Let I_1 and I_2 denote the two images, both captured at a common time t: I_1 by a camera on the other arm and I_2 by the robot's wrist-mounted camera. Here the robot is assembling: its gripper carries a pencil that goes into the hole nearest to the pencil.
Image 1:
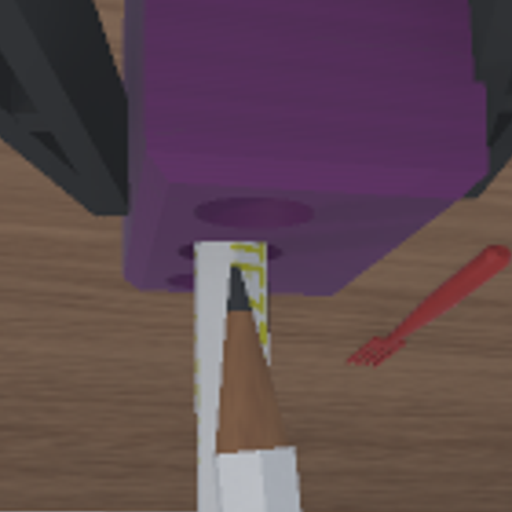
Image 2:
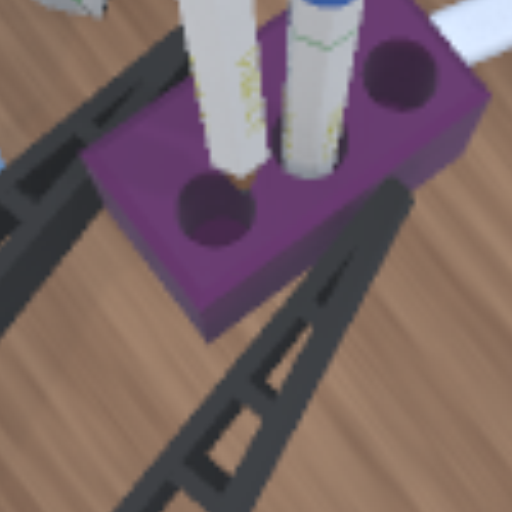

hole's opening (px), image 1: (255, 213)
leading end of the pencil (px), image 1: (234, 266)
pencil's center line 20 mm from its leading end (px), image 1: (254, 466)
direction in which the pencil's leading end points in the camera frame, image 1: [-0.10, -0.99, 0.03]
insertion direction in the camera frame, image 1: [-0.03, -1.00, 0.07]
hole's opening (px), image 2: (215, 208)
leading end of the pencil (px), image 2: (245, 191)
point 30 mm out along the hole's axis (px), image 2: (208, 154)
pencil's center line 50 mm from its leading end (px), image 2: (223, 49)
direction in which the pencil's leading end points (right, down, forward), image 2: [-0.03, 0.31, 0.95]
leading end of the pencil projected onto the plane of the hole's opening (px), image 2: (245, 198)
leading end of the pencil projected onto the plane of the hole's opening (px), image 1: (234, 224)
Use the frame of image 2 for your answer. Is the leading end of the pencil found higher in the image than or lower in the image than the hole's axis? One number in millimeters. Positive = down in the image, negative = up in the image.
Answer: -2
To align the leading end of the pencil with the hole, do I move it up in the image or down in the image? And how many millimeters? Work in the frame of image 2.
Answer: down, 2 mm
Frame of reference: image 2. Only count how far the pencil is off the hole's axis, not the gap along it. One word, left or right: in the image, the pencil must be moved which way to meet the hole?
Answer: left
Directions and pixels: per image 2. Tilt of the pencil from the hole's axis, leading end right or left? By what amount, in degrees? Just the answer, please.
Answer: right, 2 deg
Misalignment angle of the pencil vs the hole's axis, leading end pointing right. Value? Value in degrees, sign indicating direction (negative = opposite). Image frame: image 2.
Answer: +2
